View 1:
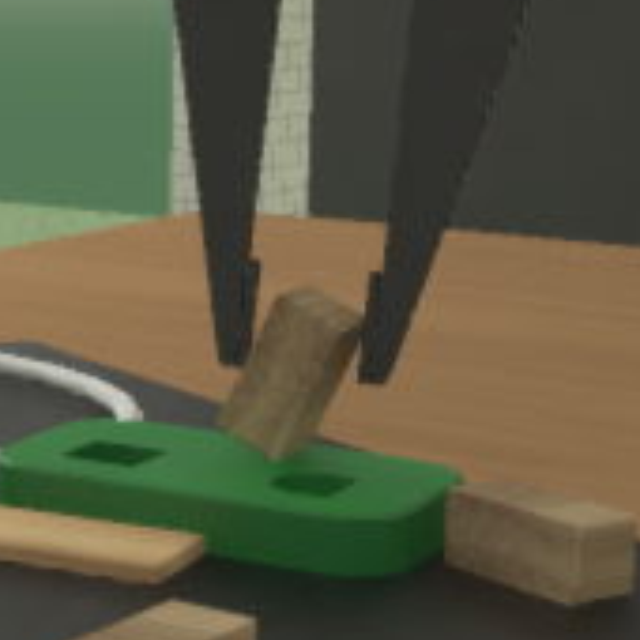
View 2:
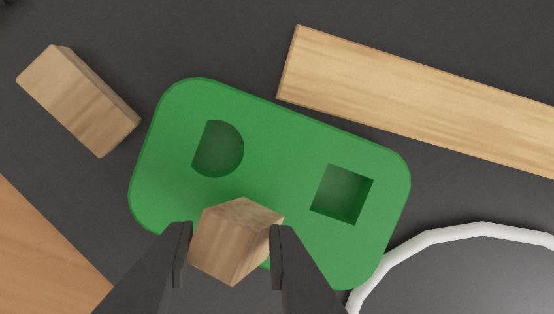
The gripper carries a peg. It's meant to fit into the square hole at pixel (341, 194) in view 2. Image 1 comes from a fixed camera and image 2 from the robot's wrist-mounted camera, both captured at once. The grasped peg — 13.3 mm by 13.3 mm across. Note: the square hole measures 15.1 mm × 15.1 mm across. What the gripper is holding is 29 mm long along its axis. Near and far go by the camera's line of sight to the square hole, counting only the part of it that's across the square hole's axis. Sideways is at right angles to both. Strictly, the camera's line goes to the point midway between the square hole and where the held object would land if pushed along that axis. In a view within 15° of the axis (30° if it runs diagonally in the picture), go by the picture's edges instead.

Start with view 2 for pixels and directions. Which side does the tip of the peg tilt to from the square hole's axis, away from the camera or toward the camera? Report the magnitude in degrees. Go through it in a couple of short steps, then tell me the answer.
Tip at (255, 227)
20 mm back along its center line: (230, 240)
If it were straight, that would be at (262, 254)
The difference has a component of 25.4 px toward the camera
At about 3.87 px/mm, that's 25.4 / 3.87 = 6.6 mm
Its rear end leans asin(6.6 / 20) = 19° that way, so its tip points away from the camera
Final answer: away, 19°
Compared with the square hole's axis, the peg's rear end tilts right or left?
left
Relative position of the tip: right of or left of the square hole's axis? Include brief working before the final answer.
Tip at (255, 227), square hole at (341, 194)
Gap along the axis ≈ 2.7 mm
Pushed straight in, it lands at (254, 224)
Its miss has a component of 89.4 px left
Scale that way ≈ 3.4 px/mm
Offset = 89.4 / 3.4 = 26.3 mm
Final answer: left
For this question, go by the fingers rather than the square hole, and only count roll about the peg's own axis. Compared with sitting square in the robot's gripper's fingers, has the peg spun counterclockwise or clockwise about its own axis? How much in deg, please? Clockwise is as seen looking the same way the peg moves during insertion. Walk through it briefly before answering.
Across its tip, its midline runs from (237, 218) to (274, 236)
Square in the fingers, that would run from (235, 225) to (276, 229)
So it's rolled about 21° clockwise
Final answer: clockwise, 21°
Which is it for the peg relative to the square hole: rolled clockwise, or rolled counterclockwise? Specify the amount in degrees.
clockwise, 1°
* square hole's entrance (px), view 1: (114, 453)
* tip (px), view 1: (260, 438)
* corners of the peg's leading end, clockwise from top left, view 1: (218, 426), (247, 415), (302, 449), (273, 461)
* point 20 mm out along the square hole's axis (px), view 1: (116, 347)
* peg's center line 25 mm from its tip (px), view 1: (316, 323)
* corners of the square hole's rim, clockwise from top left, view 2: (328, 162), (374, 179), (354, 225), (309, 210)
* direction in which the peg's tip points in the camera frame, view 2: [0.26, -0.02, 0.97]
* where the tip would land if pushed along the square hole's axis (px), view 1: (260, 452)
